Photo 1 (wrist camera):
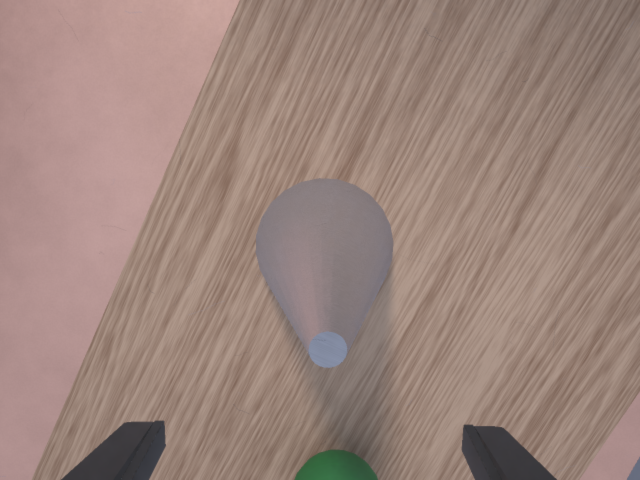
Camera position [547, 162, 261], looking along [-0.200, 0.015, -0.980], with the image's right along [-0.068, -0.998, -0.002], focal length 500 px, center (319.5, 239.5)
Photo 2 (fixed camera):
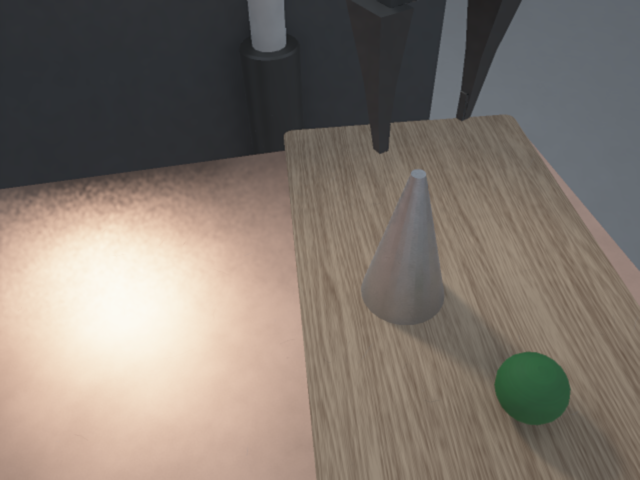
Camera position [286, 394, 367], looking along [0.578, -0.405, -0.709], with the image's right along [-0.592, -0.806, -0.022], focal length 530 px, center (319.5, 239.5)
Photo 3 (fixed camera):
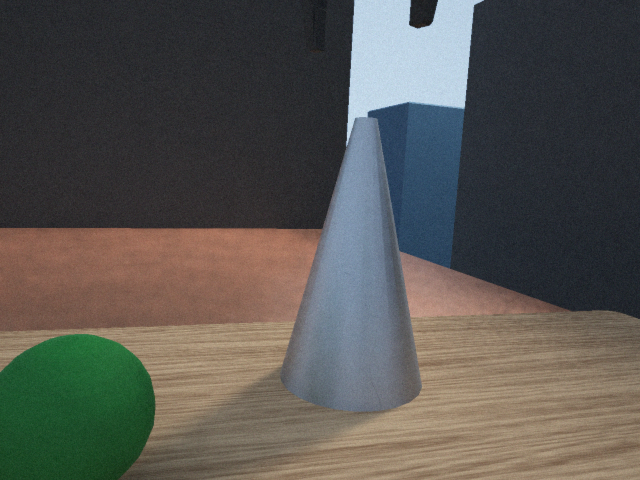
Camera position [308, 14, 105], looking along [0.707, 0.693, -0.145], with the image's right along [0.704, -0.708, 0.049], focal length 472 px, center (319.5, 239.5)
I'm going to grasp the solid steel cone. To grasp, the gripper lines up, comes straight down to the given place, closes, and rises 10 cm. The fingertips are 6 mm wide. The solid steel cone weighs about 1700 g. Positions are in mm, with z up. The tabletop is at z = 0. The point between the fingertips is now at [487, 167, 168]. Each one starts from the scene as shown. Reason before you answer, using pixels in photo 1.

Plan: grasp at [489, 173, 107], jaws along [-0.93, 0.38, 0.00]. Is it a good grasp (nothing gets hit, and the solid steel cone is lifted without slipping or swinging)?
Open fingertips: [270, 402] and [328, 232]
Their height above the table: 107 mm
Way in: clear.
The fingers overlap it by 22 mm from their tips.
They meet a corner or a slope.
That's too steep for friction to hold.
Answer: No

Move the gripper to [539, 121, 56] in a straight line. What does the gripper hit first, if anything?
Path of the gripper's tip: [313, 434] to [423, 151]
Height above the table: 168 mm to 56 mm
Nothing is in the way.
Answer: Nothing
